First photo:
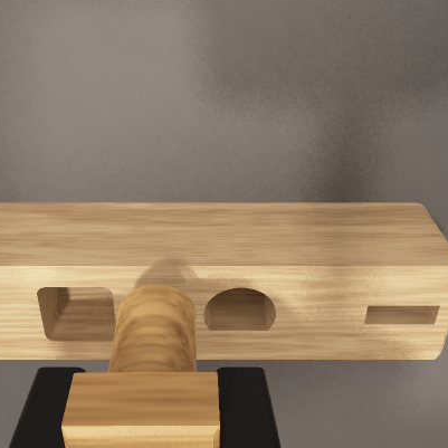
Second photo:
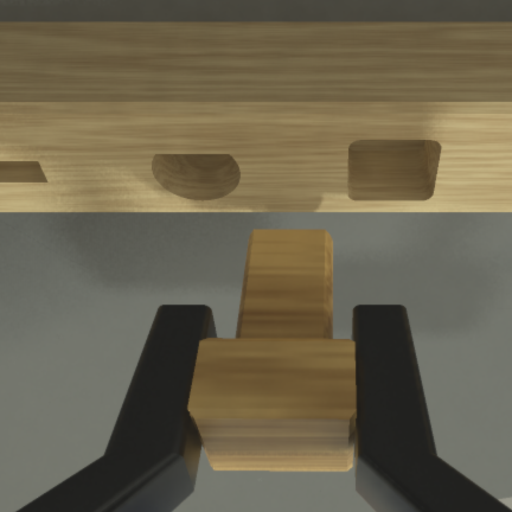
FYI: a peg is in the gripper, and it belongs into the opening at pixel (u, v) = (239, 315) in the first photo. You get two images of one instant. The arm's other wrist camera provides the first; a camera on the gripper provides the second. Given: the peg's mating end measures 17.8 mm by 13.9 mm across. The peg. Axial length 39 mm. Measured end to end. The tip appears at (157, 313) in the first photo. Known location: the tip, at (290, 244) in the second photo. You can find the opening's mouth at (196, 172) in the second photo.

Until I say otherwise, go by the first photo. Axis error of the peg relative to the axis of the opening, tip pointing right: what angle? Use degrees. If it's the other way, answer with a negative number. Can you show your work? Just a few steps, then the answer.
Tip at (157, 313)
30 mm back along its center line: (147, 432)
If it were straight, that would be at (146, 433)
The difference has a component of 1.0 px right
At about 5.53 px/mm, that's 1.0 / 5.53 = 0.2 mm
Its back end leans asin(0.2 / 30) = 0° that way
So: 0
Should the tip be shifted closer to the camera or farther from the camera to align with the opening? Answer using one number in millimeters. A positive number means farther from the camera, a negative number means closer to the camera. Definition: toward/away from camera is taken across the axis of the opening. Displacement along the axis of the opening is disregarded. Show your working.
The first photo: tip at (157, 313), opening at (239, 315)
The second photo: tip at (290, 244), opening at (196, 172)
Let g be the gap along the axis, d the offset away from the first photo's camera, and s the offset to the right in the first photo
s ≈ -19.9 mm
In the first photo it looks -1.8 mm out along the axis: 0.7 g + 0.71 d + 0.07 s = -1.8
In the second photo it looks 10.7 mm out along the axis: 0.75 g - 0.63 d + 0.21 s = 10.7
Solving: g = 10.6 mm, d = -11.0 mm
So: 11.0
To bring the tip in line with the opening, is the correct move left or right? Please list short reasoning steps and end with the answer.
Tip at (157, 313), opening at (239, 315)
Gap along the axis ≈ 10.5 mm
Pushed straight in, it lands at (160, 283)
Its miss has a component of 79.3 px left
Scale that way ≈ 3.98 px/mm
Offset = 79.3 / 3.98 = 19.9 mm
So: right
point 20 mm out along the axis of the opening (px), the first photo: (246, 379)
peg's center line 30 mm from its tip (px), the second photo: (280, 391)
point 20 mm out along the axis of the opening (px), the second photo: (177, 252)
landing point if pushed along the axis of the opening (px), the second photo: (293, 204)
